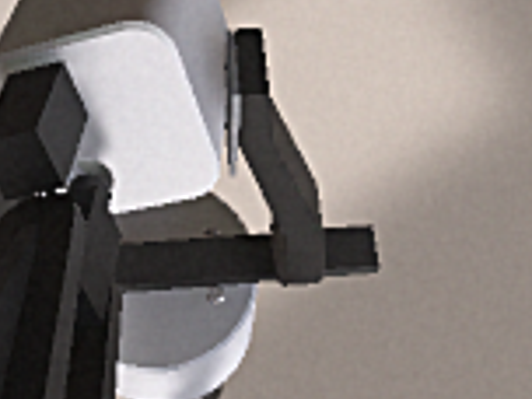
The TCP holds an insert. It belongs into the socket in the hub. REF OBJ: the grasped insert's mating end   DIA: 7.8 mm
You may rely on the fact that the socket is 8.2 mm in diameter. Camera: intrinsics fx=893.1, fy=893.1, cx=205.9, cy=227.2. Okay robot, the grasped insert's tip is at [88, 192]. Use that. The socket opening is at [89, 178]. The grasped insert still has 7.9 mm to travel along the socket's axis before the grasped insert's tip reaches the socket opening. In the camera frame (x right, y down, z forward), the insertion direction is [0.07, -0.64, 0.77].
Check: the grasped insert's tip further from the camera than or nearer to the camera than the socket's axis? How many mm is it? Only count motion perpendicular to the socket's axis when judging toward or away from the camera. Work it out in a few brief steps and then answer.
Leading end at [88, 192], socket at [89, 178]
Gap along the axis ≈ 7.9 mm
Pushed straight in, it lands at [96, 164]
Its miss has a component of 15.6 px nearer to the camera
Scale that way ≈ 4.48 px/mm
Offset = 15.6 / 4.48 = 3.5 mm
Answer: nearer, 3.5 mm
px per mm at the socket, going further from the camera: 4.4
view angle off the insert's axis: 39°
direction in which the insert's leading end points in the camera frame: [0.07, -0.64, 0.77]
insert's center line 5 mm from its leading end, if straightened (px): [83, 210]
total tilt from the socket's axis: 0°
